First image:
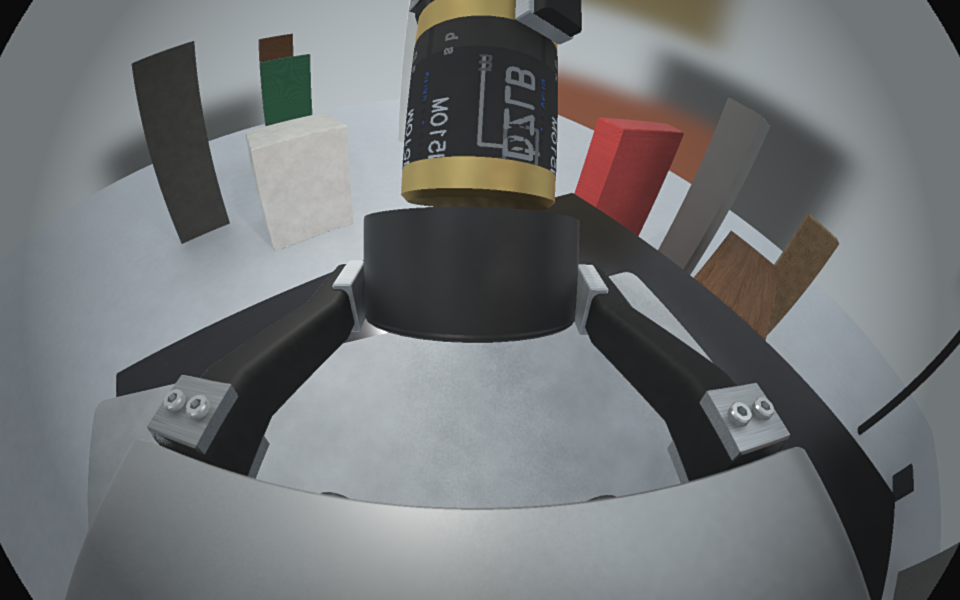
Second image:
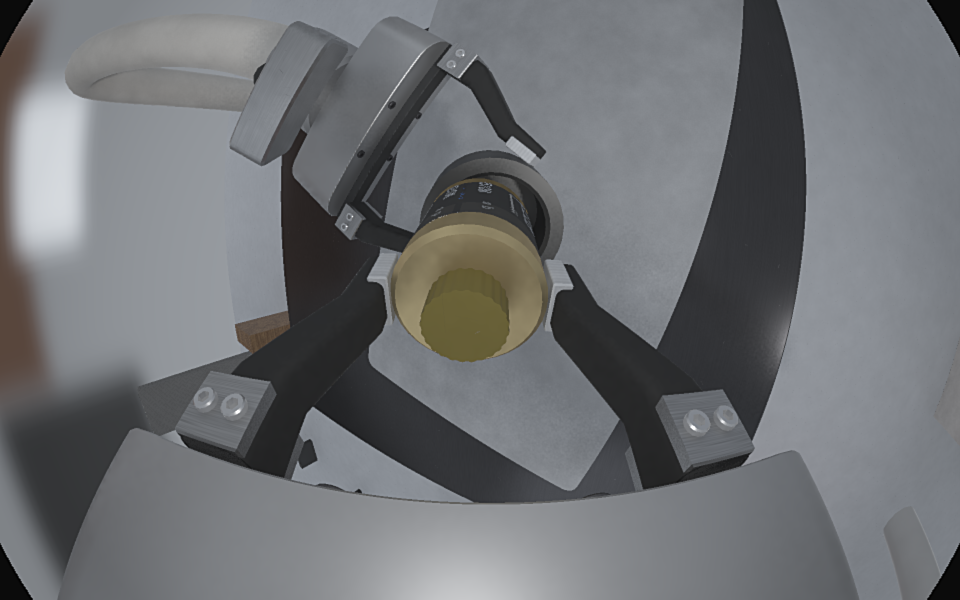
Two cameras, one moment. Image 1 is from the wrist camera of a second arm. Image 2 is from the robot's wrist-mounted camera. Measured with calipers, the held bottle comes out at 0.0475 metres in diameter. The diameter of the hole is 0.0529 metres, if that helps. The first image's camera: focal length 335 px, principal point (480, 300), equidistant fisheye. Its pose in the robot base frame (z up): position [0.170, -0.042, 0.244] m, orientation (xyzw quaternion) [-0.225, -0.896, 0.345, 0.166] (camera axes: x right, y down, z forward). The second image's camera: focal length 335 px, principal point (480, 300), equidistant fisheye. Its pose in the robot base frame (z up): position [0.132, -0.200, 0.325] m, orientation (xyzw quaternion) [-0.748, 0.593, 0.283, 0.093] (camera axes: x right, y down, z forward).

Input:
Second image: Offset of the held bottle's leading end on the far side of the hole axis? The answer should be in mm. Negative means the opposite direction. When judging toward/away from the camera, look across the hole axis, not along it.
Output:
-3.3
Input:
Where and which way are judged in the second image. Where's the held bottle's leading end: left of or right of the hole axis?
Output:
left
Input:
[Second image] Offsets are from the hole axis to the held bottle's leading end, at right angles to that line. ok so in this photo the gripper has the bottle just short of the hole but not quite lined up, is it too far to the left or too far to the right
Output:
too far to the left
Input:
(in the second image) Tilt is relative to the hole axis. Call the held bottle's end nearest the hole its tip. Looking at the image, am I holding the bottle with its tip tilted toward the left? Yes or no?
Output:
No
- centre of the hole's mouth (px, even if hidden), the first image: (471, 219)
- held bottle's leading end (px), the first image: (477, 204)
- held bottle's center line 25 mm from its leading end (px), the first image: (481, 128)
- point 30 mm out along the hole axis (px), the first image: (473, 133)
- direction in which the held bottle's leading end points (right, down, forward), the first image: [-0.05, 0.98, 0.20]
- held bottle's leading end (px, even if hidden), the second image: (478, 227)
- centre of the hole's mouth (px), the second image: (492, 230)
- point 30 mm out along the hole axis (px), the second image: (495, 255)
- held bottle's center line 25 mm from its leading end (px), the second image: (475, 248)
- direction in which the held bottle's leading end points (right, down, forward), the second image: [0.04, -0.53, 0.85]
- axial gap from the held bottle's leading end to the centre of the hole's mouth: 4.0 mm
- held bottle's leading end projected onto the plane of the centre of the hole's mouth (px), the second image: (478, 224)
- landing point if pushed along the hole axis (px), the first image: (477, 217)
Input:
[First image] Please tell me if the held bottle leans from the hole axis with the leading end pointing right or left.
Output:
left
